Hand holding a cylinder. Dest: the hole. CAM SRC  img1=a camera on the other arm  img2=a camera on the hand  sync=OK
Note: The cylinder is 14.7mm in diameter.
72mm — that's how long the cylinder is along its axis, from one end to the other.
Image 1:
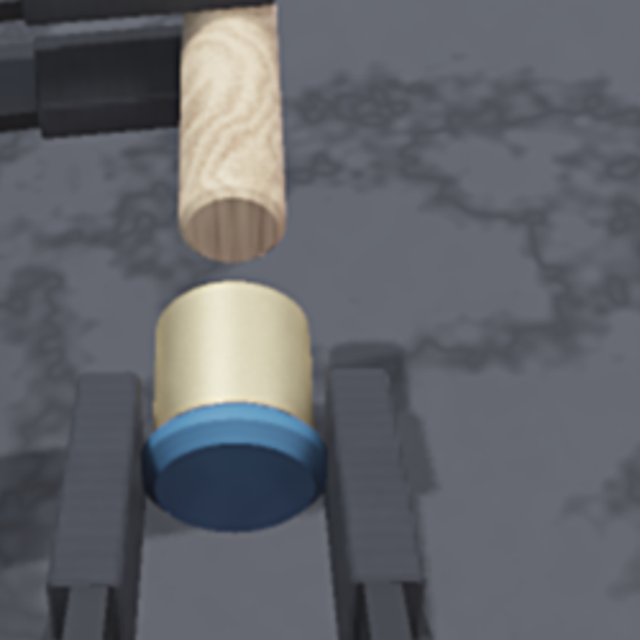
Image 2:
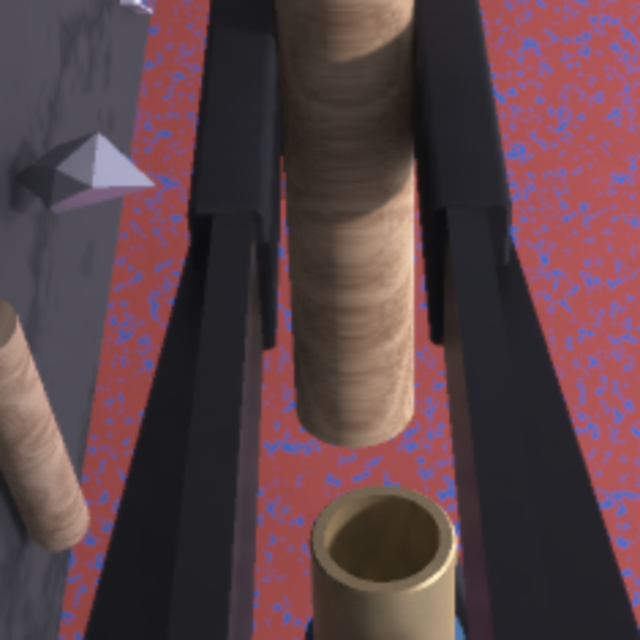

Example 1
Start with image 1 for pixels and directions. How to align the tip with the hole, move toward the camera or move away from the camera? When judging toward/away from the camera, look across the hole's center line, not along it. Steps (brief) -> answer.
Image 1: tip at (232, 230), hole at (232, 332)
Image 2: tip at (354, 412), hole at (382, 536)
Let g be the gap along the axis, d the offset away from image 1's camera, and s the offset to the right in image 1
s ≈ 0.2 mm
In image 1 it looks 14.0 mm out along the axis: 0.76 g - 0.65 d = 14.0
In image 2 it looks -3.2 mm across the axis (right is positive): -1.0 d - 0.02 s = -3.2
Solving: g = 21.2 mm, d = 3.2 mm
Final answer: Toward

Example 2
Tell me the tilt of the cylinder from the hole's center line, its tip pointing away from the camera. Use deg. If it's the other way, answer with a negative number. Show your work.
Tip at (232, 230)
30 mm back along its center line: (230, 87)
If it were straight, that would be at (230, 87)
The difference has a component of 0.0 px away from the camera
At about 5.32 px/mm, that's 0.0 / 5.32 = 0.0 mm
Its rear end leans asin(0.0 / 30) = 0° that way
Final answer: 0
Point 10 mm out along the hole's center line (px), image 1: (231, 274)
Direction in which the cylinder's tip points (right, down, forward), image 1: [0.01, 0.80, -0.60]
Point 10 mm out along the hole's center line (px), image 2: (381, 480)
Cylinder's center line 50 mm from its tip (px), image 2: (345, 58)
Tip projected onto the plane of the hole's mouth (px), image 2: (358, 536)
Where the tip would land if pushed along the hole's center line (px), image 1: (234, 349)
